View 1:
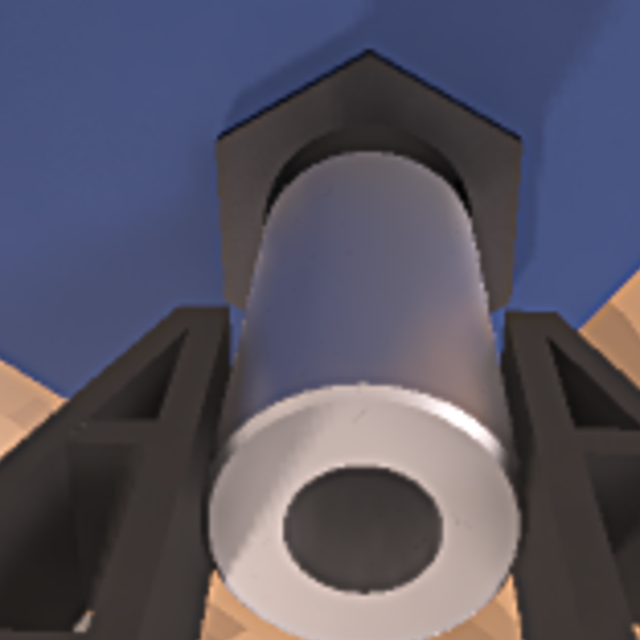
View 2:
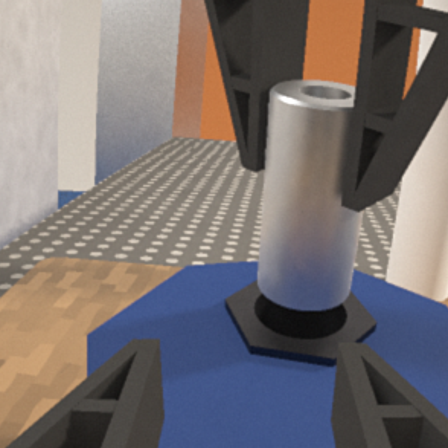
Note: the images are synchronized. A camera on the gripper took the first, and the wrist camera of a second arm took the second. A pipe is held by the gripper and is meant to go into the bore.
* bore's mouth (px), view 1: [368, 225]
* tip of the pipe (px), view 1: [368, 253]
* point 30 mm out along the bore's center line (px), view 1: [365, 333]
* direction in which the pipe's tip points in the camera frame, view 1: [0.03, -0.45, 0.89]
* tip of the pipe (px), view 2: [303, 283]
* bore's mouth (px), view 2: [300, 310]
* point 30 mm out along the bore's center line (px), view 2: [312, 216]
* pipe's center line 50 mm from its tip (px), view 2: [323, 108]
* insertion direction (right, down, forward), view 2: [-0.04, 0.78, 0.63]
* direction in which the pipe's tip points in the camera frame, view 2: [-0.04, 0.78, 0.63]
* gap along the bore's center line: 9.2 mm
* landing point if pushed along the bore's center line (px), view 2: [300, 310]
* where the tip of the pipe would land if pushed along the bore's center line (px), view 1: [368, 224]
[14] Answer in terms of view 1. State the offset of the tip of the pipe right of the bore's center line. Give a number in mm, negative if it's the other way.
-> 0.1
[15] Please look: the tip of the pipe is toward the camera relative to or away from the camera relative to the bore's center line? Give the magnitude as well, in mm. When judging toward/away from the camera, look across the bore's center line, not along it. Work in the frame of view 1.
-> toward, 0.1 mm
